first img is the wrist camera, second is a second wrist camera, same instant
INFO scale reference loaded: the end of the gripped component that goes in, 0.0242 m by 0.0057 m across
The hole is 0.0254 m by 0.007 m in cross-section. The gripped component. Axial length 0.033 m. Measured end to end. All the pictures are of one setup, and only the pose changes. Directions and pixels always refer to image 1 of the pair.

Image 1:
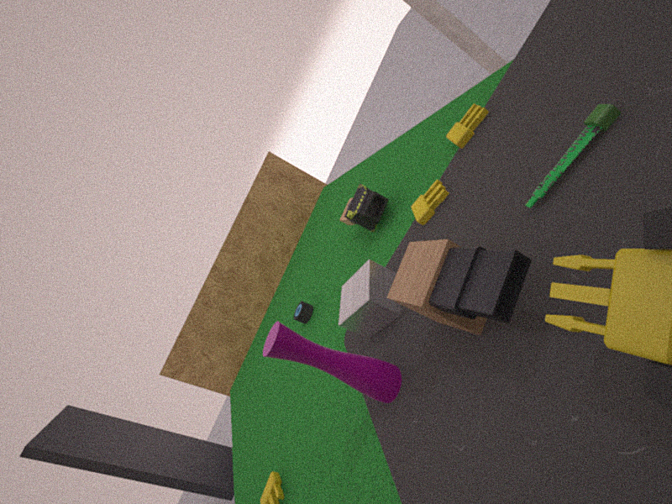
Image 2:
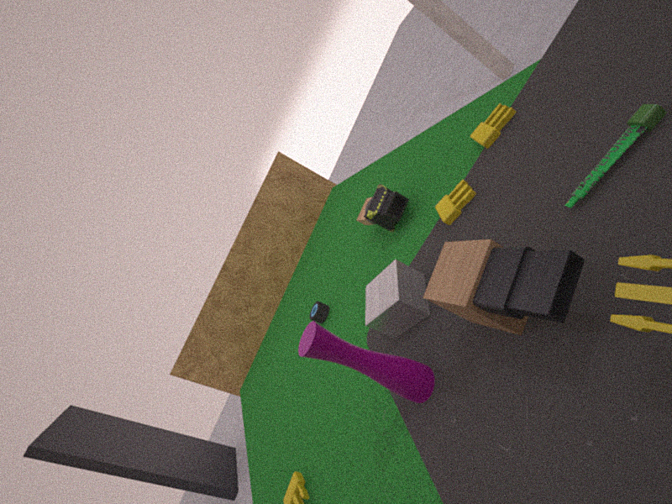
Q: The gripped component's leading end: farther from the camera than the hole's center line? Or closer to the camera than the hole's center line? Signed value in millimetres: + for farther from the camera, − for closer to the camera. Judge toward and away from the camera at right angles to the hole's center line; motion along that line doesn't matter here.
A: -3.2
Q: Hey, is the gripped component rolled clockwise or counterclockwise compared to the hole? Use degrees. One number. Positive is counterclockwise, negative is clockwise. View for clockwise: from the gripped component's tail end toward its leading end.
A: 17.2
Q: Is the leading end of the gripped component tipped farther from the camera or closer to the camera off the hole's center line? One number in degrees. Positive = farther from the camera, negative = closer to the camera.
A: 0.7
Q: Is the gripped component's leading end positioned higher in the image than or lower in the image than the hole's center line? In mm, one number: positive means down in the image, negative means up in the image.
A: -0.3
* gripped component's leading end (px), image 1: [555, 290]

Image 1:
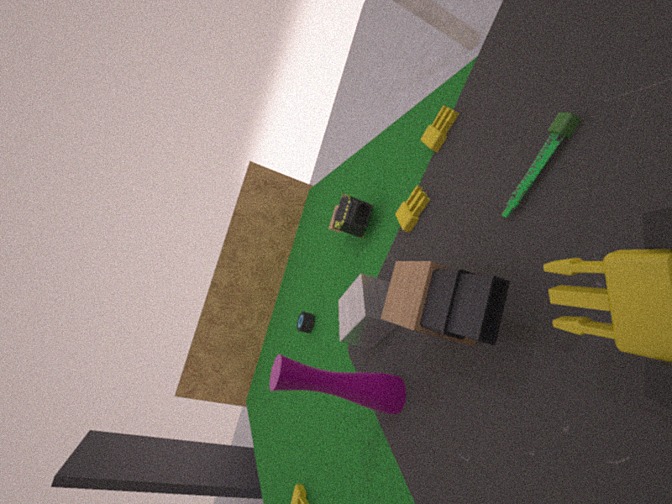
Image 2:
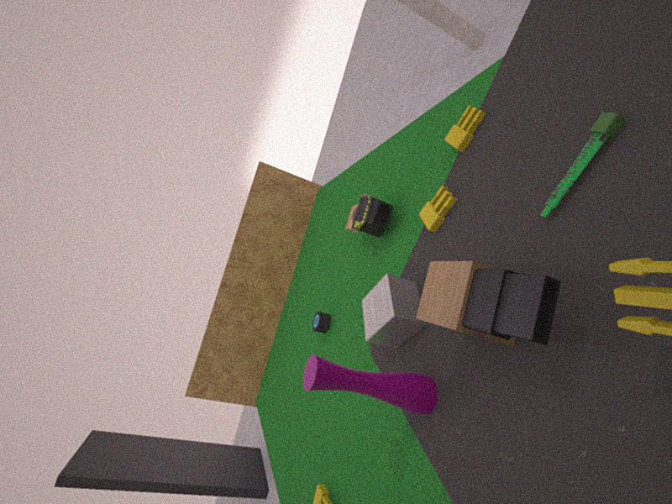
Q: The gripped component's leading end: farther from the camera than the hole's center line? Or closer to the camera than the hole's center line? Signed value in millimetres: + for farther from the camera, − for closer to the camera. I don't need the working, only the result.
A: -3.5
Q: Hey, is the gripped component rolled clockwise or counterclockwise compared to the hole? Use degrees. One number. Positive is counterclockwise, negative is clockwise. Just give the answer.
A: 29.6
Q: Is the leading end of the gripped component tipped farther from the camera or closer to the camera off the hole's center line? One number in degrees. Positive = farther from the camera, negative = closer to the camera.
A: 0.0
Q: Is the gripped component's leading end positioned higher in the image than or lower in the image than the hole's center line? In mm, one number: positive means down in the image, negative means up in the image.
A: -9.2
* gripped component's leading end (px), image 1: [554, 294]
